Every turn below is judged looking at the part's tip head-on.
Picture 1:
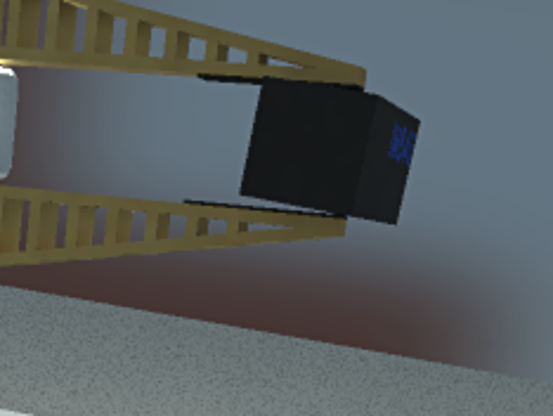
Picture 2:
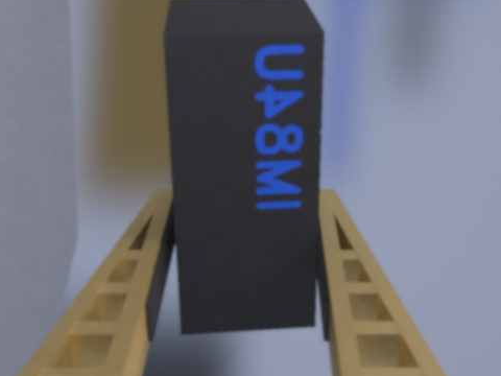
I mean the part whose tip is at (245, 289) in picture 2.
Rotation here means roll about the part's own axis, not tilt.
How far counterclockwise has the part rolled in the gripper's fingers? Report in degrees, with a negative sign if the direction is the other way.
-5.1
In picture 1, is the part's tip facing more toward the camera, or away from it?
Toward
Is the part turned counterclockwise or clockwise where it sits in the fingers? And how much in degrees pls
Clockwise, 5.1 degrees
